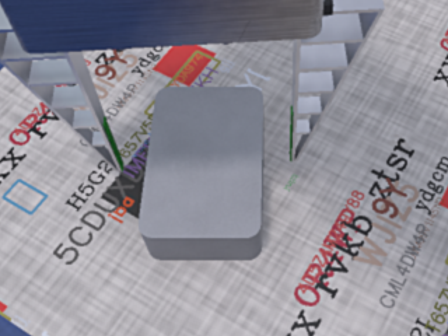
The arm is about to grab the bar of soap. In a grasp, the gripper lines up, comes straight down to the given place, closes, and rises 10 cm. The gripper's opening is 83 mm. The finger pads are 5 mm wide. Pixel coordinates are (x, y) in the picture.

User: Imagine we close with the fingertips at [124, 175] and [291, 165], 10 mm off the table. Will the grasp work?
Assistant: Yes
